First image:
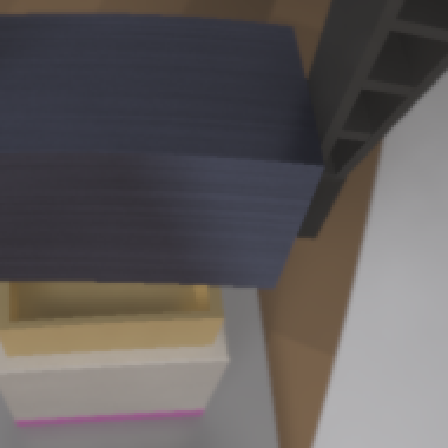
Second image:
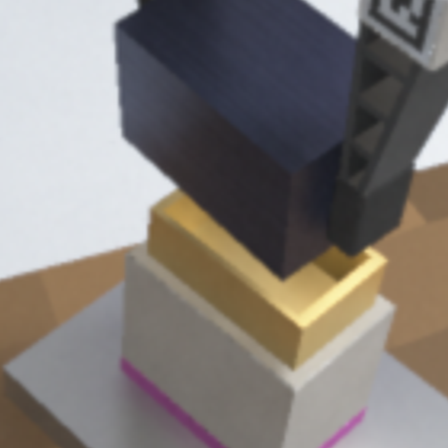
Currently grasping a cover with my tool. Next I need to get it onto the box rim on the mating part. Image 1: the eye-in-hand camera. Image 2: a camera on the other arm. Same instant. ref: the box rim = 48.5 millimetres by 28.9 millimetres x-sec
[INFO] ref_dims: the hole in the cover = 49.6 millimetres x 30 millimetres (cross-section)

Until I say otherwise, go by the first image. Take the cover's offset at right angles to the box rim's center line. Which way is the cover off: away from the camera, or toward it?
away
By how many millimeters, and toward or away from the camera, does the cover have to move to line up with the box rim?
1.7 mm toward the camera.
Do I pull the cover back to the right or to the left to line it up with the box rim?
left
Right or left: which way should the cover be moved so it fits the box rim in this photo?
left
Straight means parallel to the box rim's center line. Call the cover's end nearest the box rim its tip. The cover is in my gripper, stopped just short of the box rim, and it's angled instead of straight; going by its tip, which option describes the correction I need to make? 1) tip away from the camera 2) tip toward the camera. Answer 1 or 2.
1
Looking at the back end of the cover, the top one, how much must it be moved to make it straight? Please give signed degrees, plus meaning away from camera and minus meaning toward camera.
-5.4°
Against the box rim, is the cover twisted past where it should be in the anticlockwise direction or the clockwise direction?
clockwise
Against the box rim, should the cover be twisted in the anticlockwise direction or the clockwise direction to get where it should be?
anticlockwise
